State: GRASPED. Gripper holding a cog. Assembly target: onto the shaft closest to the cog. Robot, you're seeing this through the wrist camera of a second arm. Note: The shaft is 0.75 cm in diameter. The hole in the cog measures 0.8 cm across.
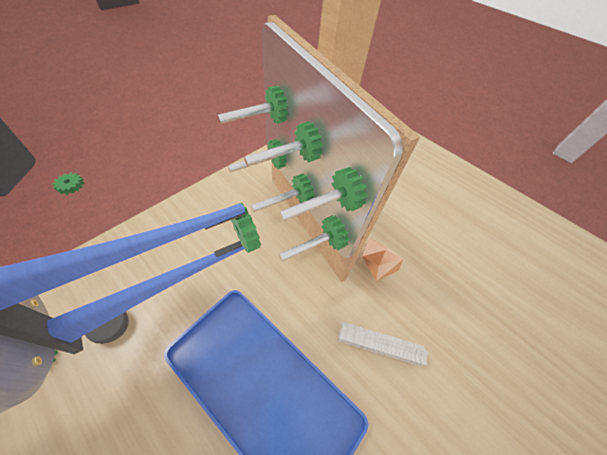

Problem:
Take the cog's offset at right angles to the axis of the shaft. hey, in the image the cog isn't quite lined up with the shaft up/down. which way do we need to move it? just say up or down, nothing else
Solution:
down
